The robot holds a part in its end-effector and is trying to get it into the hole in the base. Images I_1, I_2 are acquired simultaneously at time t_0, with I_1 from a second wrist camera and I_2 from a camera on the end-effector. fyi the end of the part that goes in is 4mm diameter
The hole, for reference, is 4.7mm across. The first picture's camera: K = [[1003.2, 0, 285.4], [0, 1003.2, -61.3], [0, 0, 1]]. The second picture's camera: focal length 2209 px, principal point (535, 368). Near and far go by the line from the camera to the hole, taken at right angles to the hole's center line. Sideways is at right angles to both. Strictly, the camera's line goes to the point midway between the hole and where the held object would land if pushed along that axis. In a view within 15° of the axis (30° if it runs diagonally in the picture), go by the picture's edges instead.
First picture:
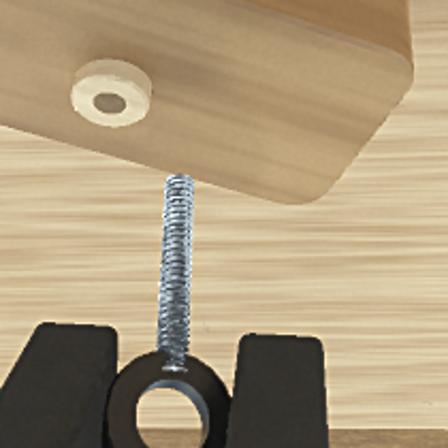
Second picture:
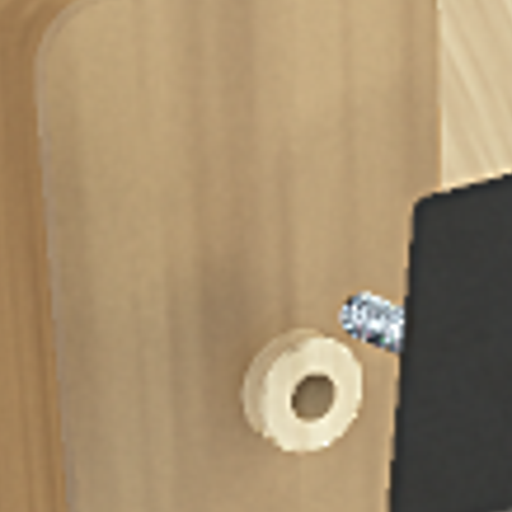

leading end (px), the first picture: (179, 180)
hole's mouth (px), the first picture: (109, 103)
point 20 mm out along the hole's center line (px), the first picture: (82, 228)
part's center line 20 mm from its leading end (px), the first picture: (173, 324)
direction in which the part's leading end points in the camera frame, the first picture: [-0.04, -0.68, 0.73]
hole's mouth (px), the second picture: (313, 397)
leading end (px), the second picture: (358, 314)
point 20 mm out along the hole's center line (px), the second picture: (435, 470)
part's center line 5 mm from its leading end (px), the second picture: (389, 326)
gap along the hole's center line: 10 mm
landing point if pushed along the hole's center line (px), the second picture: (299, 282)
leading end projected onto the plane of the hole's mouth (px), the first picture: (188, 121)
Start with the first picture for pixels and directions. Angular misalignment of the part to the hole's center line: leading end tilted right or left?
left
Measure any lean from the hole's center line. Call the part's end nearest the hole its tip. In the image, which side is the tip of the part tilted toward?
Left
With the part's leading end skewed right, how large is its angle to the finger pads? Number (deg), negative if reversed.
-5
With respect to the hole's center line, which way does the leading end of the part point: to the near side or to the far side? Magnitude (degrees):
near side, 1°
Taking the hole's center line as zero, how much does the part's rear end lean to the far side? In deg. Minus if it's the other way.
1
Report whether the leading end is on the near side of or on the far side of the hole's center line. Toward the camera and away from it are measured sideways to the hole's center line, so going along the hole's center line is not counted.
far side
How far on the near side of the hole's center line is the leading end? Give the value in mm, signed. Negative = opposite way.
-1
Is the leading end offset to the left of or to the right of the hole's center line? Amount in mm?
right, 11 mm
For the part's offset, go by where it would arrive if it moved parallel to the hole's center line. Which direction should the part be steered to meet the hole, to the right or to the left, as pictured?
It should be steered to the left.
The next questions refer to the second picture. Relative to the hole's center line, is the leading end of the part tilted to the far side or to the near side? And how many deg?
far side, 3°
